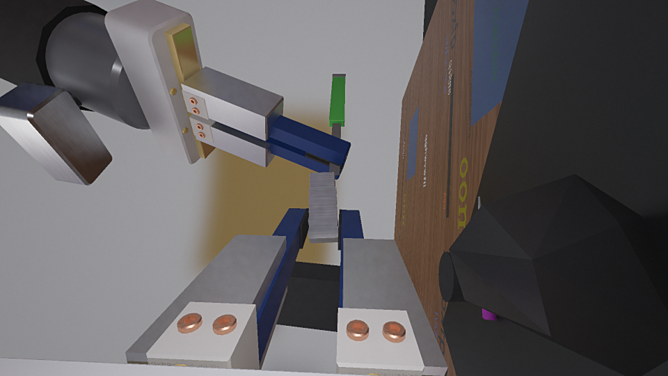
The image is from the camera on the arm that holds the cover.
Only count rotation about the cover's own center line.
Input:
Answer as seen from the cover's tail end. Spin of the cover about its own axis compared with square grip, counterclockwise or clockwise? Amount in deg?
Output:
0°
